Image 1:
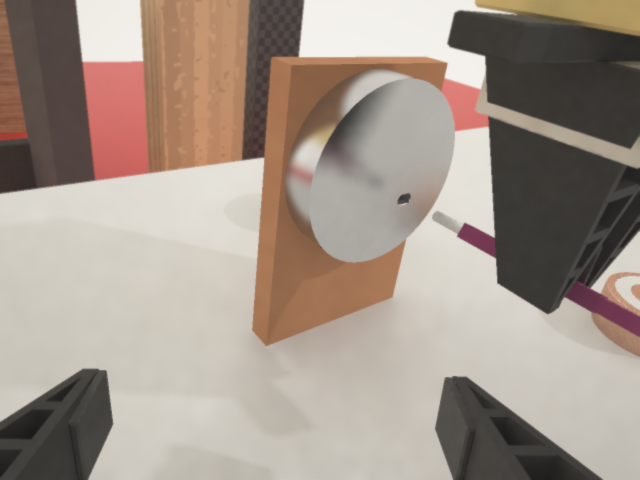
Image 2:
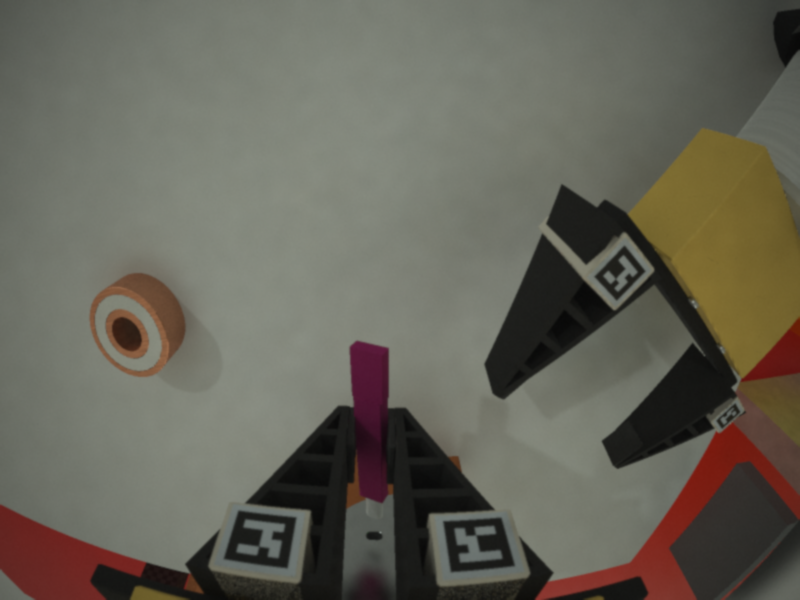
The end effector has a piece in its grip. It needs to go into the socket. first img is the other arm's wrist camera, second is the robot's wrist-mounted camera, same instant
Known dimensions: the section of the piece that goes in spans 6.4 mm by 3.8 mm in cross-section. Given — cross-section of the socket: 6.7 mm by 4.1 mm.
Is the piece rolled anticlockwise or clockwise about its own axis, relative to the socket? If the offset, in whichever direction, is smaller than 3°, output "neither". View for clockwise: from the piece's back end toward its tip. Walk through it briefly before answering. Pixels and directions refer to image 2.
Across its tip, its midline runs from x=367, y=511 to x=382, y=517
Matched to the socket, that would run from x=366, y=514 to x=383, y=514
So it's rolled about 26° clockwise
=> clockwise
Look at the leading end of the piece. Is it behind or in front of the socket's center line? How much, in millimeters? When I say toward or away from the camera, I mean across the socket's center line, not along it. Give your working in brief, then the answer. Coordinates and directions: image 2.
Image 2: tip at x=374, y=514, socket at x=374, y=535
Image 1: tip at x=437, y=216, socket at x=404, y=199
Let g be the gap along the axis, d the offset away from image 2's camera, and s the offset to the right in image 2
s ≈ -0.1 mm
In image 2 it looks 8.3 mm out along the axis: 0.55 g + 0.83 d = 8.3
In image 1 it looks 12.6 mm out along the axis: 0.81 g + 0.27 d - 0.52 s = 12.6
Solving: g = 15.6 mm, d = -0.3 mm
=> 0.3 mm in front
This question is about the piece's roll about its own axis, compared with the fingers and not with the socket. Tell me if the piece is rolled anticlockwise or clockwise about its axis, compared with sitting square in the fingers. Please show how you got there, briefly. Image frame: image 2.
Across its tip, its midline runs from x=367, y=511 to x=382, y=517
Square in the fingers, that would run from x=366, y=514 to x=383, y=514
So it's rolled about 26° clockwise
=> clockwise
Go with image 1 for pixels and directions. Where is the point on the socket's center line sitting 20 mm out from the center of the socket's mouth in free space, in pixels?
x=446, y=222
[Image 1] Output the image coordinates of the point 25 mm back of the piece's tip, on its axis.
x=499, y=250
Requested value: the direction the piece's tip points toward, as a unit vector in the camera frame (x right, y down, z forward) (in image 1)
[-0.62, -0.45, 0.64]
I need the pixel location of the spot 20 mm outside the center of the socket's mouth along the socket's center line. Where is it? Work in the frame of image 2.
x=375, y=507
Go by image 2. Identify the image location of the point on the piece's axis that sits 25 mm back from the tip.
x=373, y=470
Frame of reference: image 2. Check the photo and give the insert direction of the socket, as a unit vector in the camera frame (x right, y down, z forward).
[-0.06, 0.92, 0.38]
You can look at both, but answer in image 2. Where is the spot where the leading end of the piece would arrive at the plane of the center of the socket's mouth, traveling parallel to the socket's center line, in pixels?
x=374, y=536
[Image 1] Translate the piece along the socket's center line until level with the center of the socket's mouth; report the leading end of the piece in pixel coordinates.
x=404, y=198
